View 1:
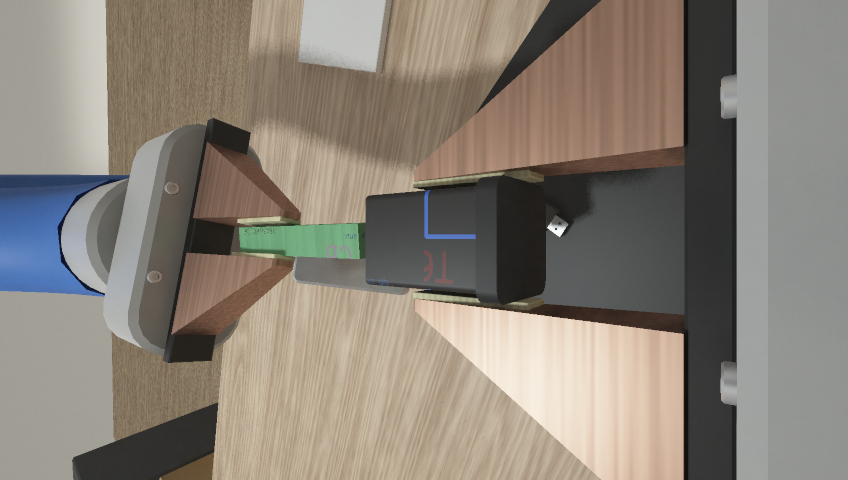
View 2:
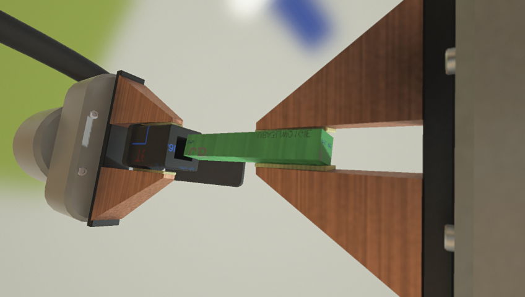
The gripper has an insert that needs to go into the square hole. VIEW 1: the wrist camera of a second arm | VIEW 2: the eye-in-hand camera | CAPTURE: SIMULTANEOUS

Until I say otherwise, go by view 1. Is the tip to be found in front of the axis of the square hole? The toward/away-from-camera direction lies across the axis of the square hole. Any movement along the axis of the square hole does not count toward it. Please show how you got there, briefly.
Tip at (371, 240), square hole at (393, 239)
Gap along the axis ≈ 11.7 mm
Pushed straight in, it lands at (405, 240)
Its miss has a component of 11.2 px away from the viewer
Scale that way ≈ 2.58 px/mm
Offset = 11.2 / 2.58 = 4.3 mm
So: No
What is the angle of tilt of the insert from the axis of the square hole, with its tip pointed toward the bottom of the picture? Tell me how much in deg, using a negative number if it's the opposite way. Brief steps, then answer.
Tip at (371, 240)
50 mm back along its center line: (271, 239)
If it were straight, that would be at (265, 240)
The difference has a component of 0.2 px toward the top of the picture
At about 2.9 px/mm, that's 0.2 / 2.9 = 0.1 mm
Its tail end leans asin(0.1 / 50) = 0° that way
So: 0
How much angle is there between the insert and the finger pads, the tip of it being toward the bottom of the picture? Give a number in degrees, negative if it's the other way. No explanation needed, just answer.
0
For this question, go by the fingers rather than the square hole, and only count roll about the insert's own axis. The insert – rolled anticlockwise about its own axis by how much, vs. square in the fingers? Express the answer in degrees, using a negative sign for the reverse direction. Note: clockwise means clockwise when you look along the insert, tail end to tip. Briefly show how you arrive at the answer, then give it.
Across its tip, its midline runs from (370, 222) to (372, 257)
Square in the fingers, that would run from (373, 223) to (369, 257)
So it's rolled about 14° clockwise
So: -14
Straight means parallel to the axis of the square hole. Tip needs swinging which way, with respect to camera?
Away from the camera.
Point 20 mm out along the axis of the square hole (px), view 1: (338, 239)
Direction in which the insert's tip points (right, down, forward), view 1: [0.78, 0.00, -0.63]
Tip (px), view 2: (194, 147)
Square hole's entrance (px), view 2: (184, 148)
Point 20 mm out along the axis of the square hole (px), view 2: (214, 149)
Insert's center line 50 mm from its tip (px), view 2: (290, 147)
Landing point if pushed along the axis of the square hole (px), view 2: (177, 147)
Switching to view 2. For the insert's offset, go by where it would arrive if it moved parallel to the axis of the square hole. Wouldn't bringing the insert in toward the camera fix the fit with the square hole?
No
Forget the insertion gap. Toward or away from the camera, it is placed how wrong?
Too much toward the camera
